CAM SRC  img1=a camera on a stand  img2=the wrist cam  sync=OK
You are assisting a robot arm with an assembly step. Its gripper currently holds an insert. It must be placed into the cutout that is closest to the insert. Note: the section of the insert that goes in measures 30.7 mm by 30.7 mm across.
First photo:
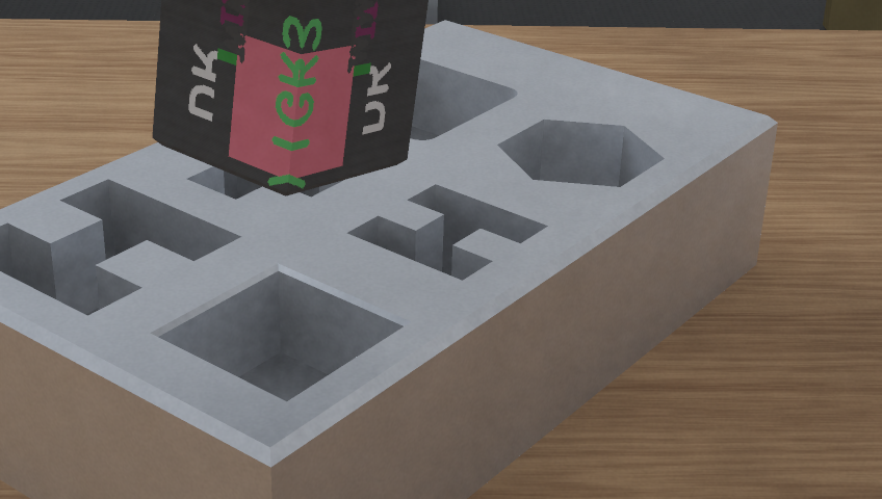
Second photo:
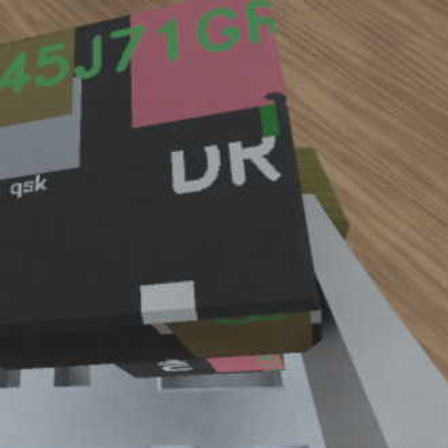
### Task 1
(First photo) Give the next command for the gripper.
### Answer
Swing the insert's top 7° left and 7° closer to the camera, pivoting on its tip. Move the insert 0.6 mm left and 4.2 mm closer to the camera. Then guide it straight in.
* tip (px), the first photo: (281, 155)
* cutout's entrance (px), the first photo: (282, 327)
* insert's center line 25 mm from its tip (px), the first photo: (295, 11)
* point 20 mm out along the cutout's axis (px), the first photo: (279, 228)
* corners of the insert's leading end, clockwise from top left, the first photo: (162, 145), (276, 120), (396, 165), (285, 196)
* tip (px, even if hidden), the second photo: (204, 303)
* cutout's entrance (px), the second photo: (216, 326)
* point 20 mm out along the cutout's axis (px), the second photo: (217, 306)
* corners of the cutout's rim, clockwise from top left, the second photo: (156, 274), (268, 269), (283, 385), (161, 388)
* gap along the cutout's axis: 31.9 mm
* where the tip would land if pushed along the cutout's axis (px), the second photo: (204, 336)
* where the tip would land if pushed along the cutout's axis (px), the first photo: (285, 315)
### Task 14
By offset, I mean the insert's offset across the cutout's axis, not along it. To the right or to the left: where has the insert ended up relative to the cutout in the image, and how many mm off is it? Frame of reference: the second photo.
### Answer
To the left, 3.4 mm
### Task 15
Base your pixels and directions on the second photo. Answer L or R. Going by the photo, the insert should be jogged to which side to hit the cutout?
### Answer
R
